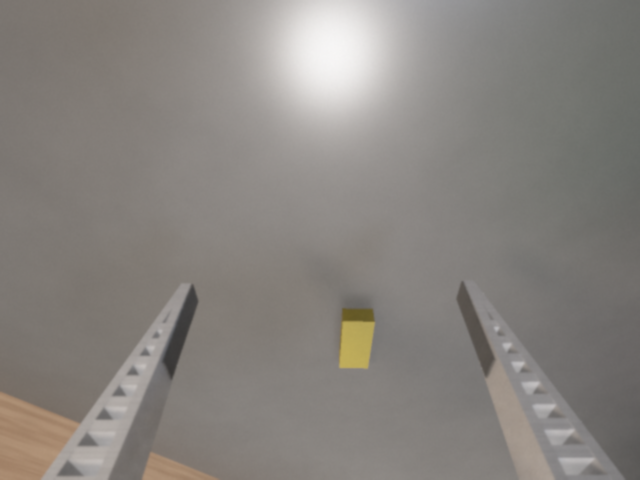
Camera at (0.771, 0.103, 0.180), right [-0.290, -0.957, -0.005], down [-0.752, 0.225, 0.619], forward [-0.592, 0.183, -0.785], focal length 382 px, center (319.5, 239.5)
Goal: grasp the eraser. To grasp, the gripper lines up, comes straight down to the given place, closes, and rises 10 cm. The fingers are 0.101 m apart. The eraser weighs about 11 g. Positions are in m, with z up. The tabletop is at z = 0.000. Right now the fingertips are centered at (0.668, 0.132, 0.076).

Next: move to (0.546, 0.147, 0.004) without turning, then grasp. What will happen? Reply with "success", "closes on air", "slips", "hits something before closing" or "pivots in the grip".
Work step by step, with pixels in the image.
Open fingertips: (283, 336) and (422, 335)
Their height above the table: 0.004 m
Way in: clear.
The fingers overlap it by 0.008 m from their tips.
Width at the pads: 0.021 m
Once gripped, the pads press on it head-on.
Weight: about 11 g
Center of mass: (355, 339), 0.001 m horizontally from the middle of where it's gripped
The pads can hold that.
Answer: success

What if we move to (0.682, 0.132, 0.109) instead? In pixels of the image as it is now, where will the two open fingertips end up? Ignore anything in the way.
(143, 340) and (486, 337)

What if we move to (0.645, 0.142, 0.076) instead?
(200, 333) and (437, 331)

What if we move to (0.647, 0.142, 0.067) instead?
(202, 314) and (431, 312)

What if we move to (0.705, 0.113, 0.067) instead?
(200, 188) and (500, 183)

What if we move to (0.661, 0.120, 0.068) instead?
(235, 284) and (484, 282)

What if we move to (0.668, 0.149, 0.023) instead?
(193, 222) and (394, 219)

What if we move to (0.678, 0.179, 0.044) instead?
(111, 248) and (331, 246)
